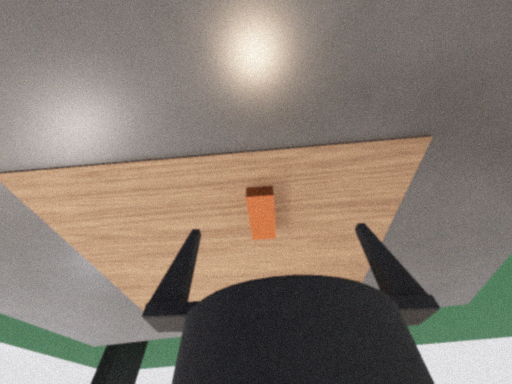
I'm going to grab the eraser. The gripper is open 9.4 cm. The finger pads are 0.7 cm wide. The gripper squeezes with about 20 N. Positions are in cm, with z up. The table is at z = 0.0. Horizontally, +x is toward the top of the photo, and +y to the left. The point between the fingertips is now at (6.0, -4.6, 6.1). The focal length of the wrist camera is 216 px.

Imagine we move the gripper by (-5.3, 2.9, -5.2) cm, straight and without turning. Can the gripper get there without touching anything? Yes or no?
Yes

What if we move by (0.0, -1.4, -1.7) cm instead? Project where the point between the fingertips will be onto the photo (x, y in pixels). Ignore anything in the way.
(296, 209)

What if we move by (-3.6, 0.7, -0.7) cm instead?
(264, 253)
